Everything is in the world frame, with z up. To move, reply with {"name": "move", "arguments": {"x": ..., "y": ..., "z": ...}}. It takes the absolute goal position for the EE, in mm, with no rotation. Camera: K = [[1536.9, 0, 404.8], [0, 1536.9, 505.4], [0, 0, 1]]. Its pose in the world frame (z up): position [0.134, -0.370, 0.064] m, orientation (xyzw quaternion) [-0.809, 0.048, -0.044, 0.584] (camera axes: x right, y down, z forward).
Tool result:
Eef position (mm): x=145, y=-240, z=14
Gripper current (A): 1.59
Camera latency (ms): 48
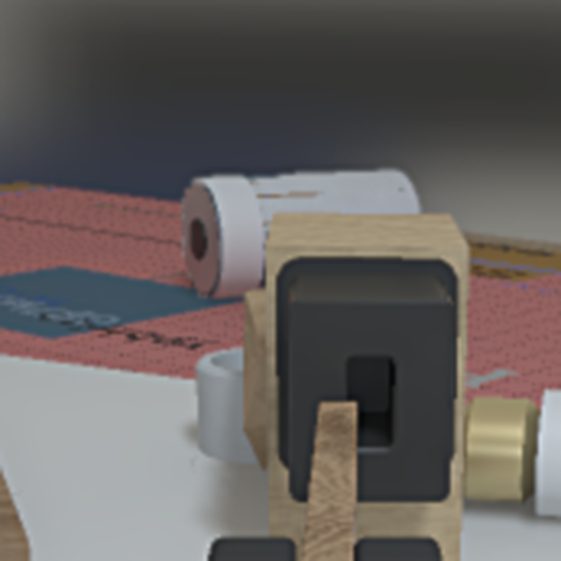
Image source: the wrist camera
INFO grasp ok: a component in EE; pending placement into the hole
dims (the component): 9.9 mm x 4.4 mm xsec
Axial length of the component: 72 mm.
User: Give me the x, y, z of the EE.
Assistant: x=145, y=-240, z=14
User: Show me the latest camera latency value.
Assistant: 48 ms
